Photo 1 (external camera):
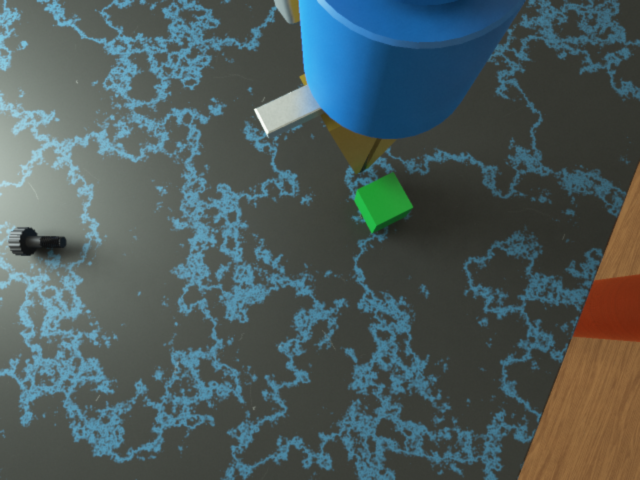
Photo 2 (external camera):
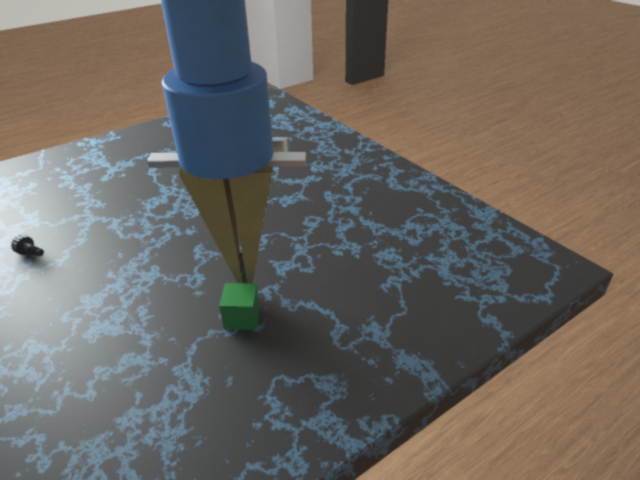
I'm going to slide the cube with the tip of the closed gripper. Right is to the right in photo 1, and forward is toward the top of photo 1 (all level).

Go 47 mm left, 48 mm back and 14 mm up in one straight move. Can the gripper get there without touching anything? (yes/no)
yes
